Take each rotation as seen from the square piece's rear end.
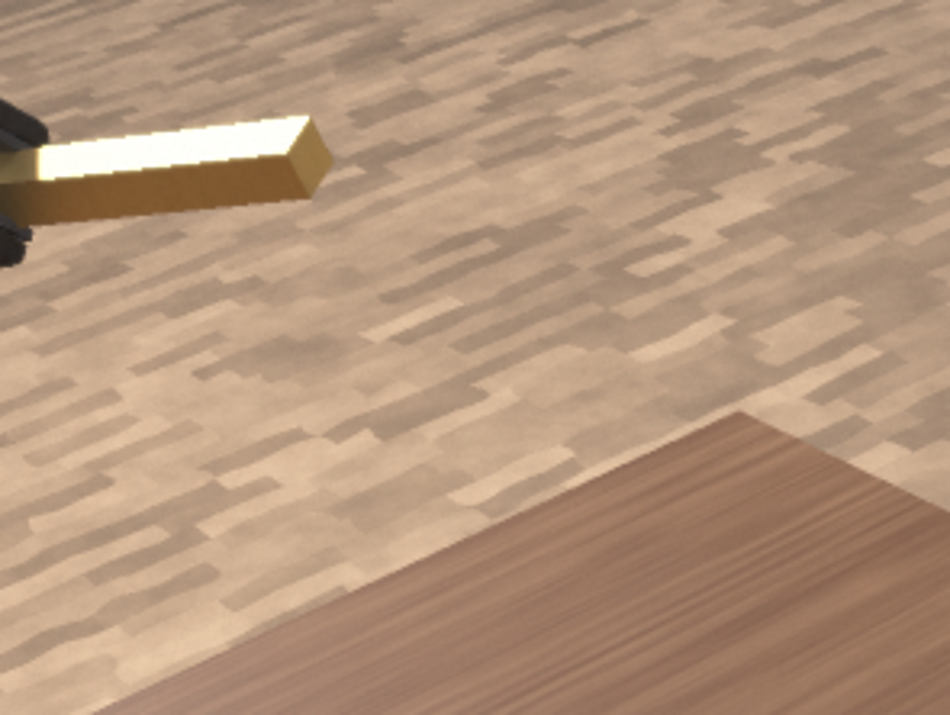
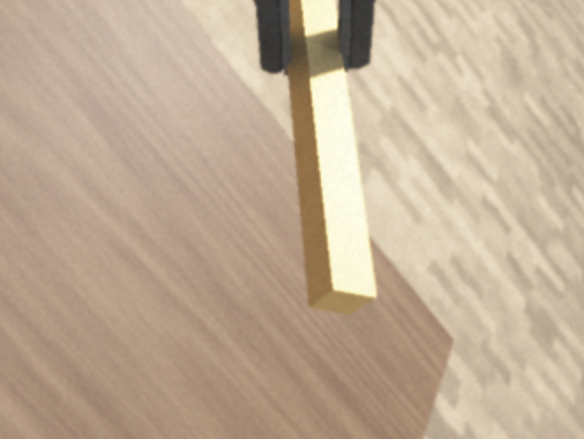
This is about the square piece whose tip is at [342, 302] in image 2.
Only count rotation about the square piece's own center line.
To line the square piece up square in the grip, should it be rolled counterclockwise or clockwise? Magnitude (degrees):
30° clockwise
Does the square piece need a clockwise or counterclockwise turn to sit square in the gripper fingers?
Clockwise
